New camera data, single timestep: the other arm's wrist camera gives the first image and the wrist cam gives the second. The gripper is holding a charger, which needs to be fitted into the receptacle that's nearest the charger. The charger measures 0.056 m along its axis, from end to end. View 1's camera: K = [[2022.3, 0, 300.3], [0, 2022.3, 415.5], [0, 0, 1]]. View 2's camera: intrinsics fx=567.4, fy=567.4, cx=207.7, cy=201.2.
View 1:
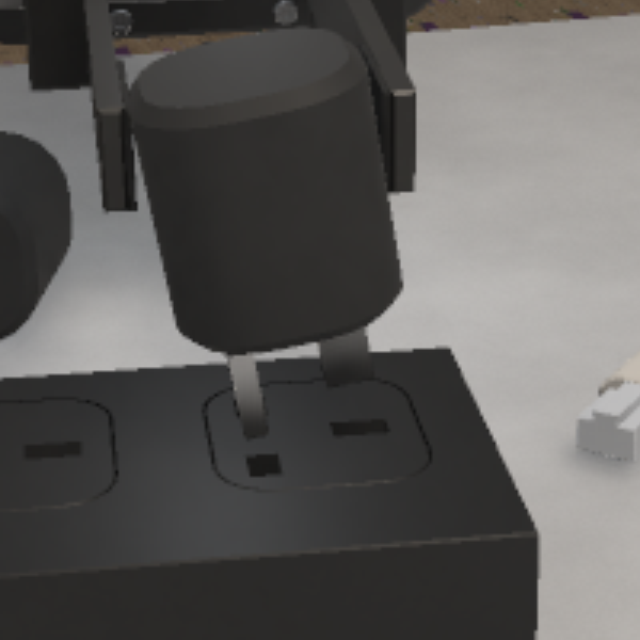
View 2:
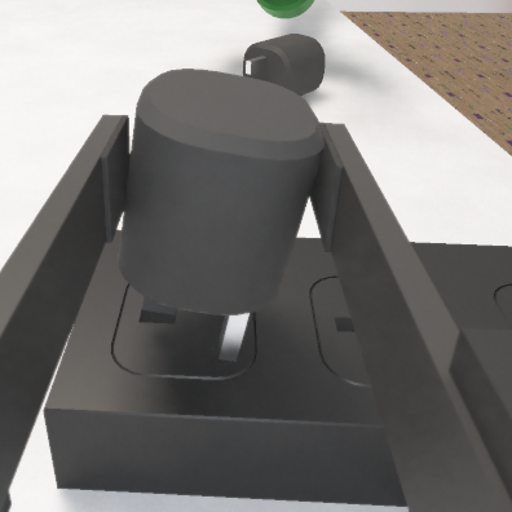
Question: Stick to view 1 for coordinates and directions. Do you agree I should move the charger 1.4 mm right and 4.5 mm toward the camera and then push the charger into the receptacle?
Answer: No. Swing the charger's rear end 9° right, pivoting on its tip. Then make that move, and guide it straight in.
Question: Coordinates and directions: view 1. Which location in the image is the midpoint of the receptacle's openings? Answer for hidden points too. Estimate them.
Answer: [314, 431]
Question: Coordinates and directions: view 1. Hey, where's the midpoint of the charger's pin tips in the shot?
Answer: [305, 389]
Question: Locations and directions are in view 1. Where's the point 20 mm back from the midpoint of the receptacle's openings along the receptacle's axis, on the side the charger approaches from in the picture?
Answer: [312, 318]
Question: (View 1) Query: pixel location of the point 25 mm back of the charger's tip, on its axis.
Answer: [278, 250]
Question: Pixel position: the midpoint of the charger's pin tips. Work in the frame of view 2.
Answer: [189, 313]
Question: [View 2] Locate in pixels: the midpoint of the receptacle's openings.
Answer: [187, 317]
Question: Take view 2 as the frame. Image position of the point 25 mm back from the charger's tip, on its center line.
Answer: [206, 229]
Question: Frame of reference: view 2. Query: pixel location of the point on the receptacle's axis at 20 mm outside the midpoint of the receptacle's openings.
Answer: [187, 253]
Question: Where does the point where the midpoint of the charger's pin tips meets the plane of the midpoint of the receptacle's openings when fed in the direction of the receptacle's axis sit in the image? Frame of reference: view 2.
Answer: [189, 330]
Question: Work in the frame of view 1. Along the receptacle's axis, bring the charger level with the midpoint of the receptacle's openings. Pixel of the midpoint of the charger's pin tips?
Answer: [305, 419]
